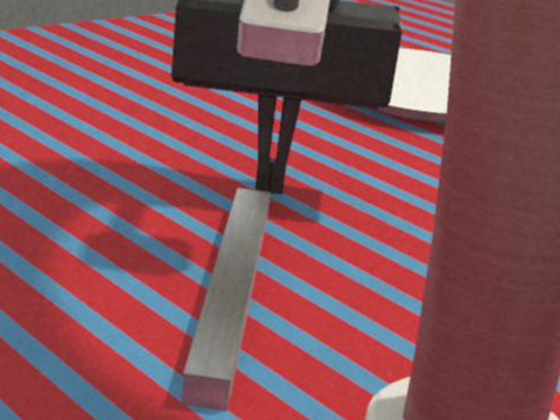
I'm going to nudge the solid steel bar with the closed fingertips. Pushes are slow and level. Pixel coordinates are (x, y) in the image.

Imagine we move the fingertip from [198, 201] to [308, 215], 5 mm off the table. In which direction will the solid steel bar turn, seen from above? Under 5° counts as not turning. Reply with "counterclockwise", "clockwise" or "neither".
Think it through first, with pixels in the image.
In the image, it goes mostly right.
The center of mass is at [233, 280]. Projected to the push's height, it's at [232, 285].
The push's line passes above the center of mass.
Pushing right, above the center of mass, turns it clockwise.
Answer: clockwise
